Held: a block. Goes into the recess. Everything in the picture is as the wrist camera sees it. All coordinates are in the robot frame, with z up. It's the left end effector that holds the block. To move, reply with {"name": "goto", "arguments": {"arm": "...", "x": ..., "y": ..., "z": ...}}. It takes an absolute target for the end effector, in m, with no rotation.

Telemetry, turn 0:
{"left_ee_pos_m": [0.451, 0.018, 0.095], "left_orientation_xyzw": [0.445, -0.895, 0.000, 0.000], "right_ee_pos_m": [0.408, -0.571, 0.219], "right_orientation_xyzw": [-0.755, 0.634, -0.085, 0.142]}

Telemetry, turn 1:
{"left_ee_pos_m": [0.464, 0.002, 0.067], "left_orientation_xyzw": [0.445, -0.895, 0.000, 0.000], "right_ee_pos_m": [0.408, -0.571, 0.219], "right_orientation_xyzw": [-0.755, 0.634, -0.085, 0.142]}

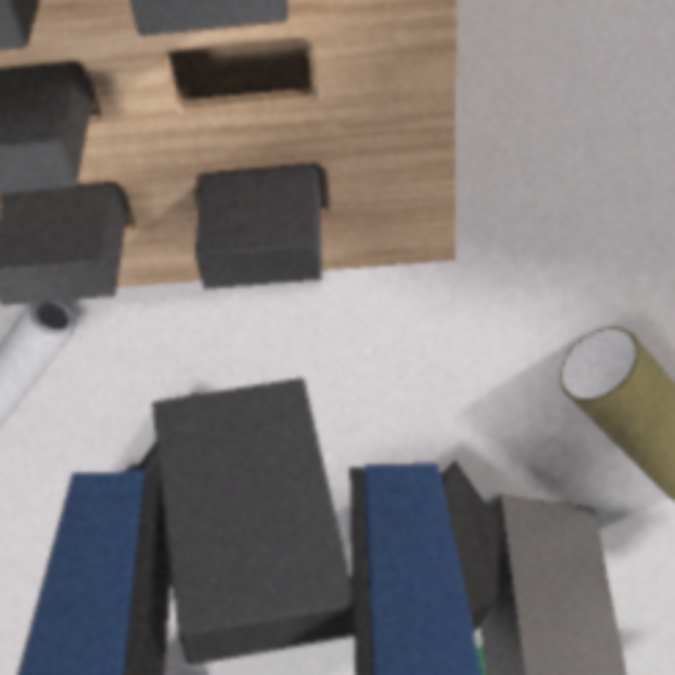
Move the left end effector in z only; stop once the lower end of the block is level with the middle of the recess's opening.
{"name": "goto", "arguments": {"arm": "left", "x": 0.464, "y": 0.002, "z": 0.024}}
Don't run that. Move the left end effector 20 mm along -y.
{"name": "goto", "arguments": {"arm": "left", "x": 0.464, "y": -0.018, "z": 0.067}}
